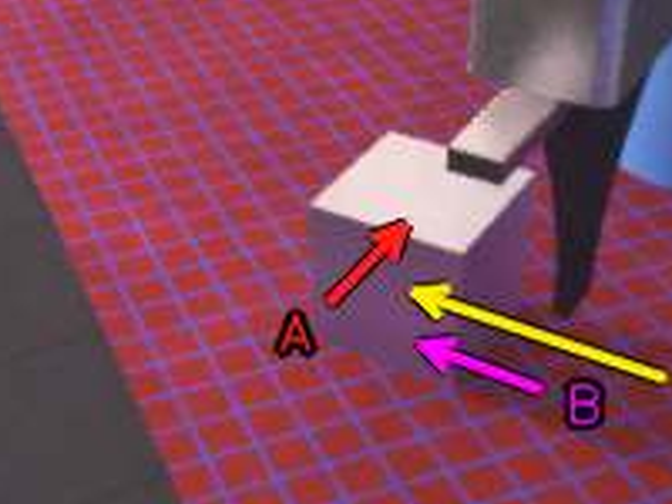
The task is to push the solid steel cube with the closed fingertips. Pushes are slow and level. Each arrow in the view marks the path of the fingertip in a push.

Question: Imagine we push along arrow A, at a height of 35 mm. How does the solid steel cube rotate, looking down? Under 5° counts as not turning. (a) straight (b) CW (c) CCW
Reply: a
